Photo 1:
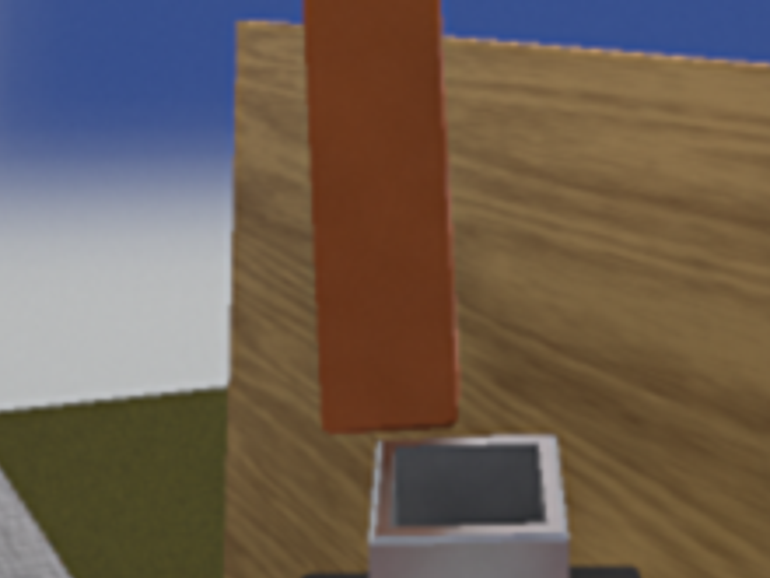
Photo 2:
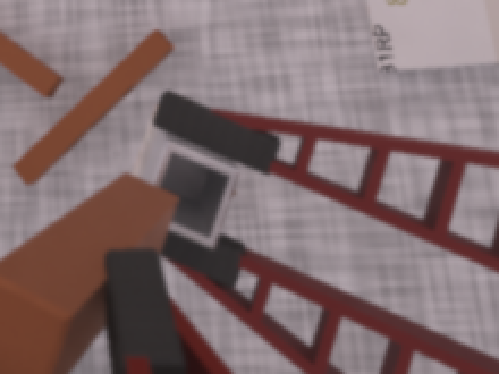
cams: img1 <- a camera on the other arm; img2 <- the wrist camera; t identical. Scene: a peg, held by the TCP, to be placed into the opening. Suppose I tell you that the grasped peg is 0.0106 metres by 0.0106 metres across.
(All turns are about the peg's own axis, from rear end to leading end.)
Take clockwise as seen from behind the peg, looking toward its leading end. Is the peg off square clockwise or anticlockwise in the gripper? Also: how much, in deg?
24° clockwise

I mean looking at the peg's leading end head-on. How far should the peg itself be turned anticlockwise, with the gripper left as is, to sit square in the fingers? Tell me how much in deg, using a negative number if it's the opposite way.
-24
